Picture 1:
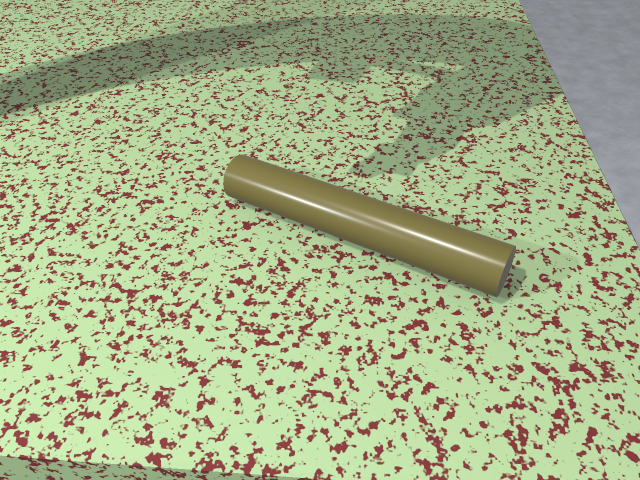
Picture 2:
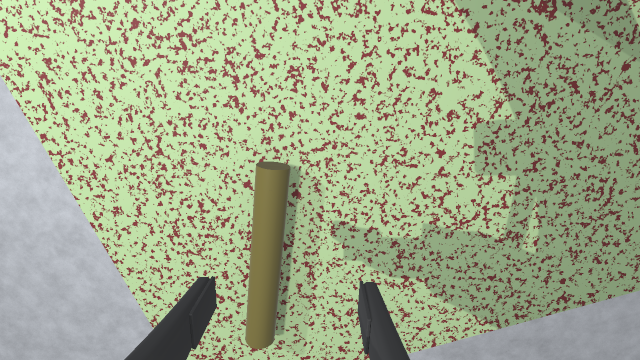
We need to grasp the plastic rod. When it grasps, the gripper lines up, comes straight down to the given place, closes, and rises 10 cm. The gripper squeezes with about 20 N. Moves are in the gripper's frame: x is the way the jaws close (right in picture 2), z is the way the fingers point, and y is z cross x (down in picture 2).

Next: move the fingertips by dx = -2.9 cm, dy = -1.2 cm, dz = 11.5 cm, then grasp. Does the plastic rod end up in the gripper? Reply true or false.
false

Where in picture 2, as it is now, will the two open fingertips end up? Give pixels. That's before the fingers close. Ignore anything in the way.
[226, 192] and [310, 195]

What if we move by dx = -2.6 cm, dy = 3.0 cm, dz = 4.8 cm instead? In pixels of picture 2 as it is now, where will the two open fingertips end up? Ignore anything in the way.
[204, 284] and [308, 287]

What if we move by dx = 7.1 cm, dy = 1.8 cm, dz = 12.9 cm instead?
[342, 222] and [419, 224]
